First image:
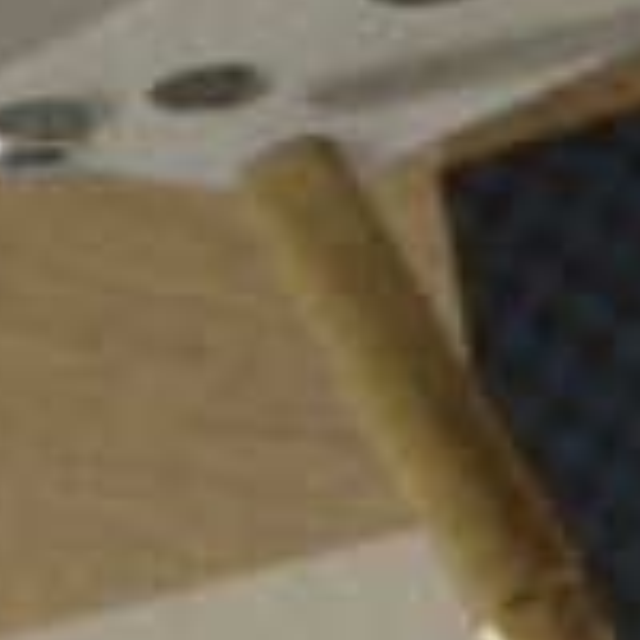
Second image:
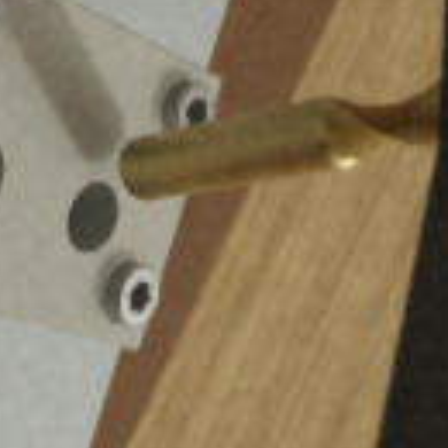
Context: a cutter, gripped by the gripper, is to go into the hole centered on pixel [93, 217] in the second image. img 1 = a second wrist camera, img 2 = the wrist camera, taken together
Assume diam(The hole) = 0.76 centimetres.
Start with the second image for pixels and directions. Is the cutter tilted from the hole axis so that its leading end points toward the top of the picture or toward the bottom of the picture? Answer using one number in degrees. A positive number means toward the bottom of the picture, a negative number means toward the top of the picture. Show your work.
Leading end at x=141, y=169
30 mm back along its center line: x=343, y=130
If it were straight, that would be at x=383, y=218
The difference has a component of 75.2 px toward the top of the picture
At about 10.69 px/mm, that's 75.2 / 10.69 = 7.0 mm
Its back end leans asin(7.0 / 30) = 13° that way, so its leading end points toward the bottom of the picture
Answer: 13
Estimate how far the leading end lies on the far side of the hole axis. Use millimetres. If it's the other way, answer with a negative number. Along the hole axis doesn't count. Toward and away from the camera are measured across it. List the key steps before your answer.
The second image: leading end at x=141, y=169, hole at x=93, y=217
The first image: leading end at x=282, y=159, hole at x=214, y=88
Let g be the gap along the axis, d the offset away from the second image's camera, and s the offset downward in the second image
s ≈ -5.9 mm
In the second image it looks 3.5 mm out along the axis: 0.75 g + 0.66 d + 0.01 s = 3.5
In the first image it looks 3.3 mm across the axis (right is positive): -0.62 d - 0.79 s = 3.3
Solving: g = 2.8 mm, d = 2.2 mm
Answer: 2.2
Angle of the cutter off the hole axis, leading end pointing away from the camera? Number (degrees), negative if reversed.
15
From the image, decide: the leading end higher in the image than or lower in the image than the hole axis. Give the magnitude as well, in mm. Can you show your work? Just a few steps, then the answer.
Leading end at x=141, y=169, hole at x=93, y=217
Gap along the axis ≈ 2.9 mm
Pushed straight in, it lands at x=120, y=164
Its miss has a component of 57.0 px toward the top of the picture
Scale that way ≈ 9.7 px/mm
Offset = 57.0 / 9.7 = 5.9 mm
Answer: Higher, 5.9 mm
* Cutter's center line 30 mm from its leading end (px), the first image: x=530, y=602
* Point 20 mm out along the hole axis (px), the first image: x=266, y=431
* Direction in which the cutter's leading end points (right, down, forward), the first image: [-0.49, -0.86, 0.11]
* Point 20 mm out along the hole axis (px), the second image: x=247, y=252
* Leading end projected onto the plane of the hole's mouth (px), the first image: x=274, y=112
